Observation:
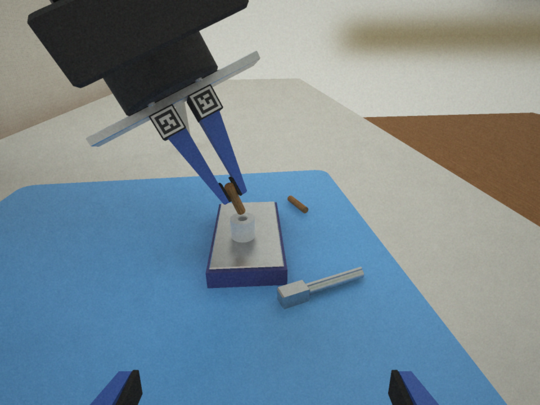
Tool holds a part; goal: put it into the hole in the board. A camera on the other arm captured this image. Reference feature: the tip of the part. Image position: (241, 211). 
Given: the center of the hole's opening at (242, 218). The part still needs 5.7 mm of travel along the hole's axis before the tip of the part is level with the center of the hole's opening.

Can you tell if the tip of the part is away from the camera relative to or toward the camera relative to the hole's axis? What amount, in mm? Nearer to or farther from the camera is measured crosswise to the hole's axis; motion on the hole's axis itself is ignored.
away, 2 mm
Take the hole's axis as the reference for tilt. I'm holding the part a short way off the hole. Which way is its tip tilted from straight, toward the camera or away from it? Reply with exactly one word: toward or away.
away
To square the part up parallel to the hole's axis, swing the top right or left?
right
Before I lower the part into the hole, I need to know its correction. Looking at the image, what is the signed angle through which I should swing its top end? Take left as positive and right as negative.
-14°
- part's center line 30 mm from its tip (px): (229, 187)
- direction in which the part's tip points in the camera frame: [0.21, 0.58, 0.78]
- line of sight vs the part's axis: 39 deg
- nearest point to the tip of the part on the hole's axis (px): (242, 212)
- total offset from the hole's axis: 2 mm
